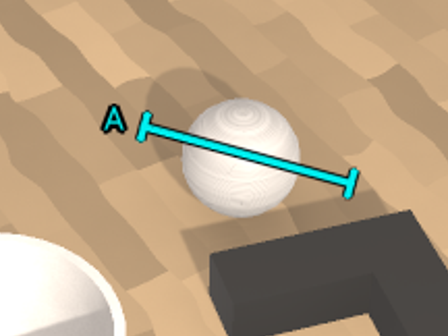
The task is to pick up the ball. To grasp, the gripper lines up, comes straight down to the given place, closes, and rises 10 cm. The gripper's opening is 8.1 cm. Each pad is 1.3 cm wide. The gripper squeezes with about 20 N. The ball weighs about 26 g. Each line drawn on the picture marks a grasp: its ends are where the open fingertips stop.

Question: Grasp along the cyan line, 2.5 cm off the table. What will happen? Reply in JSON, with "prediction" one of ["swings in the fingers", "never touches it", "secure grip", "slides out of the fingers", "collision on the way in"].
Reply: {"prediction": "secure grip"}
